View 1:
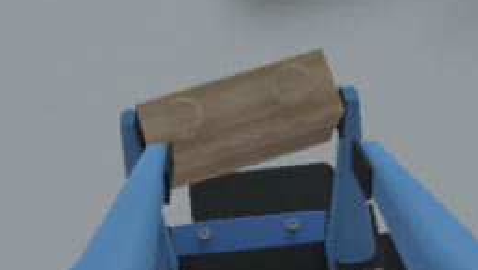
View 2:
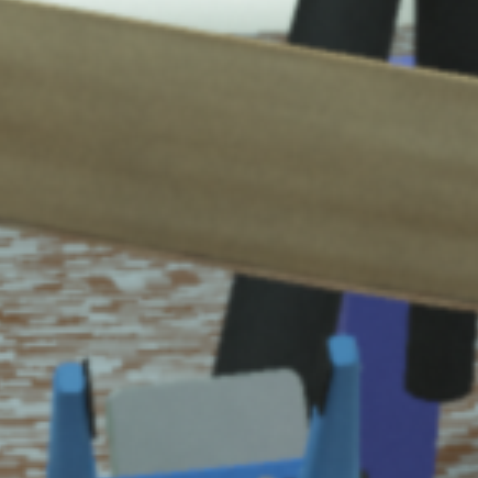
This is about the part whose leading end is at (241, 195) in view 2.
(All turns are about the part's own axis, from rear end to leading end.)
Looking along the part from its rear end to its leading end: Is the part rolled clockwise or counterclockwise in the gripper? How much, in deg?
Clockwise, 11°
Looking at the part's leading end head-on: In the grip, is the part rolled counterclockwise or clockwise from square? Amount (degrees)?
Counterclockwise, 11°
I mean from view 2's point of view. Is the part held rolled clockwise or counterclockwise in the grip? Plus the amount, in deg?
Clockwise, 11°
